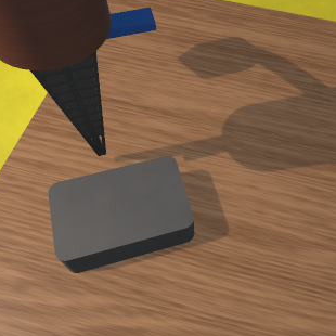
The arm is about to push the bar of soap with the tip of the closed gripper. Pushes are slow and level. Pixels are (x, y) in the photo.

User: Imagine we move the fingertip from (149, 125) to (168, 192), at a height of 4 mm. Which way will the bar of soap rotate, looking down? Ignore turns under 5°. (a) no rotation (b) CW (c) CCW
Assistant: b
